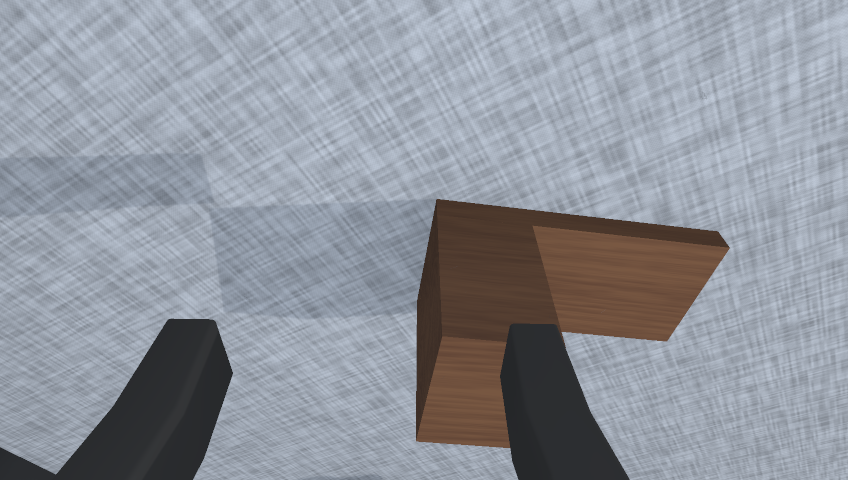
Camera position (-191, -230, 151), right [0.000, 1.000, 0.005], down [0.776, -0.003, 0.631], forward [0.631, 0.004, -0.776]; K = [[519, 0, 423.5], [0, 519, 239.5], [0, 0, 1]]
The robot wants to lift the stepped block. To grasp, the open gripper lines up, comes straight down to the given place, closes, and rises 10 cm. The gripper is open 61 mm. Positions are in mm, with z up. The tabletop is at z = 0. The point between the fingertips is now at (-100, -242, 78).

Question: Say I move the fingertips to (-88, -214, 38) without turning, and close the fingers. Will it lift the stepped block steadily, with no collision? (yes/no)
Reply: yes

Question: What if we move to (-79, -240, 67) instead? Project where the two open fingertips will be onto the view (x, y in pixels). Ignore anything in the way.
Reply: (264, 368) and (499, 371)

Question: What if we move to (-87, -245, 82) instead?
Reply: (223, 403) and (490, 406)

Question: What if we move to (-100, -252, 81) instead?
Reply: (174, 361) and (461, 365)

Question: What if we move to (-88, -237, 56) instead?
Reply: (280, 314) and (509, 317)
